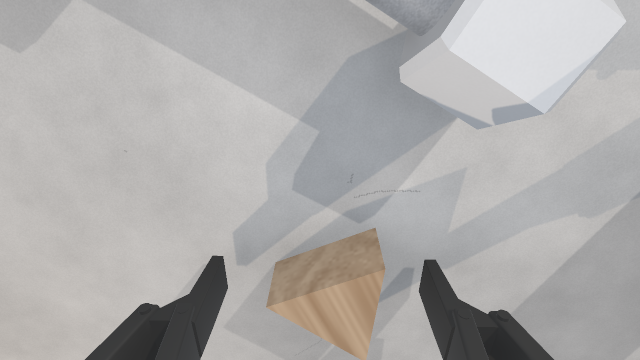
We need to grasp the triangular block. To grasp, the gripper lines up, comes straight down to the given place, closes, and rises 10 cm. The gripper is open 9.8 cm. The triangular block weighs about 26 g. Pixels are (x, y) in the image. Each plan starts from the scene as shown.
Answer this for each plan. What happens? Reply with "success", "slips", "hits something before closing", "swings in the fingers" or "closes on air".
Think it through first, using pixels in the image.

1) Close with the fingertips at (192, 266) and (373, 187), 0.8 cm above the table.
Way in: clear.
Between the pads: nothing. They close 1.1 cm to the side of it.
Answer: closes on air

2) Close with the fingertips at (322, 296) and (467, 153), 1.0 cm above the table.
Way in: a finger hits the triangular block at (333, 344).
Answer: hits something before closing

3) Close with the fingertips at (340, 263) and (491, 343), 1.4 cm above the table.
Way in: a finger hits the triangular block at (318, 297).
Answer: hits something before closing
